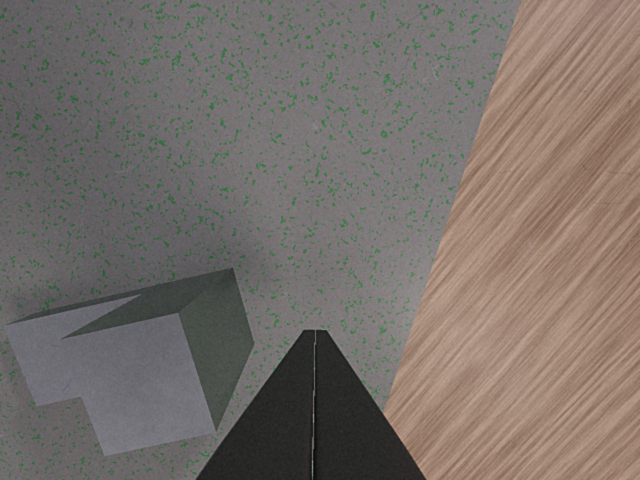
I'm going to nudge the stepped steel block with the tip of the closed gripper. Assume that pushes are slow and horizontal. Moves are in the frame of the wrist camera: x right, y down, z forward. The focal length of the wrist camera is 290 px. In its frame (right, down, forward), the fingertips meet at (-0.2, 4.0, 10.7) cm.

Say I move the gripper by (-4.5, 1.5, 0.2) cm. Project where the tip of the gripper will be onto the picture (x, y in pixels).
(195, 385)

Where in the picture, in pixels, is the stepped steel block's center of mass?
(153, 342)

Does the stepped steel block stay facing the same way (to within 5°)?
No

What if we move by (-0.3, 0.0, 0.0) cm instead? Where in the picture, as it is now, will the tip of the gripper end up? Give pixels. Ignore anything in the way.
(307, 347)

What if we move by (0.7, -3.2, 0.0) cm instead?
(333, 260)

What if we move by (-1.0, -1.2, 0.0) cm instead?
(286, 314)

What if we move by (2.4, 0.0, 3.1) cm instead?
(366, 322)

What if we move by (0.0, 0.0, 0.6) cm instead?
(315, 341)
